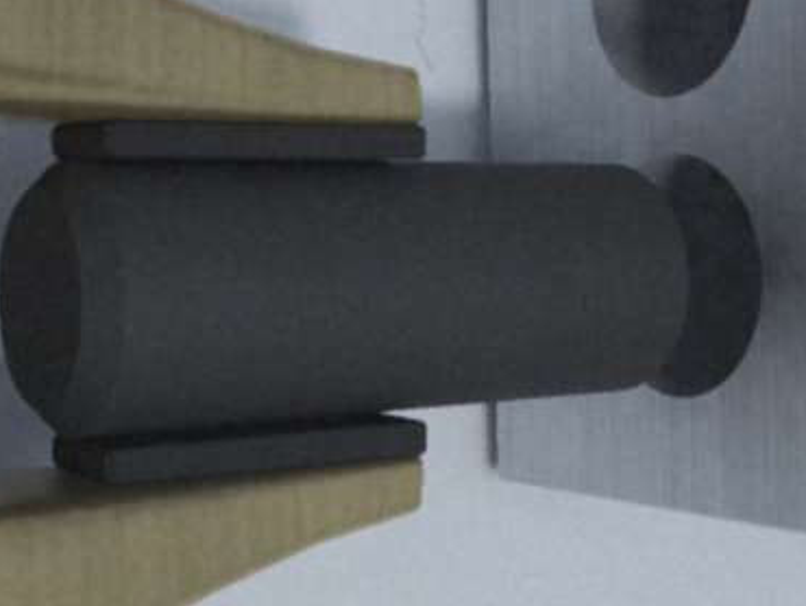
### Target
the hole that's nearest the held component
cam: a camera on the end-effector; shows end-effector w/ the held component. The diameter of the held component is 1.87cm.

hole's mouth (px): (675, 275)
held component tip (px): (628, 276)
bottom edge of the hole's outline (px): (680, 397)
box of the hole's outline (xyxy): [597, 153, 761, 397]
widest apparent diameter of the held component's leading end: 177 px
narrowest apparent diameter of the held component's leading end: 116 px
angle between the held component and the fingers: 0.9°
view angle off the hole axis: 48.3°
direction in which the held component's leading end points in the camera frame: [0.82, 0.00, 0.57]
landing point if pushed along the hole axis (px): (642, 275)
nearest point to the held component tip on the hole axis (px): (660, 275)
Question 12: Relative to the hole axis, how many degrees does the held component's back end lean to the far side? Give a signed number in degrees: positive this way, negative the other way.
-0.9
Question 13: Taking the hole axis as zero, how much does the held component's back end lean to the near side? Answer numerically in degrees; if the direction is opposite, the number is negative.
0.9
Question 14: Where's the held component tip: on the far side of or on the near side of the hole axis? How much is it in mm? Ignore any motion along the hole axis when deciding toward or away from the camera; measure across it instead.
4 mm to the far side
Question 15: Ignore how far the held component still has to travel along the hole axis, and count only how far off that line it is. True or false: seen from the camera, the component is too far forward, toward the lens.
False
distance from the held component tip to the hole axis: 4 mm
